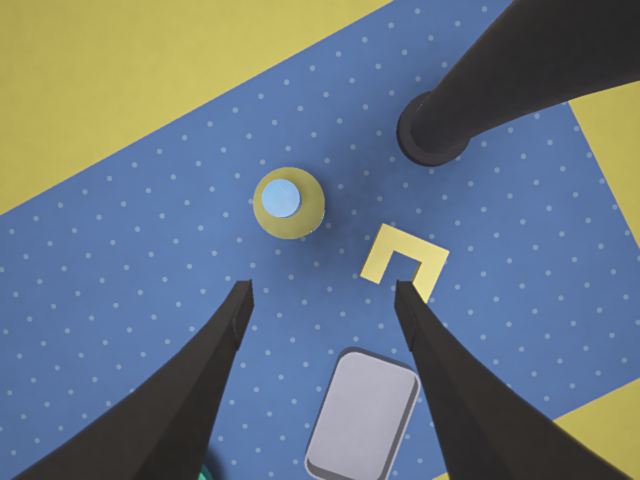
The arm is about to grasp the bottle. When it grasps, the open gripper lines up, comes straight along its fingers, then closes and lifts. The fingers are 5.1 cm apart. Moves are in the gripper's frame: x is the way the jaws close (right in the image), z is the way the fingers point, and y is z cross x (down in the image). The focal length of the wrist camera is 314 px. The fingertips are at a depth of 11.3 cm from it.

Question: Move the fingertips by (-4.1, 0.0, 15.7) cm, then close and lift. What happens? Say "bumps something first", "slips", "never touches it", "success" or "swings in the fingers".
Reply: success
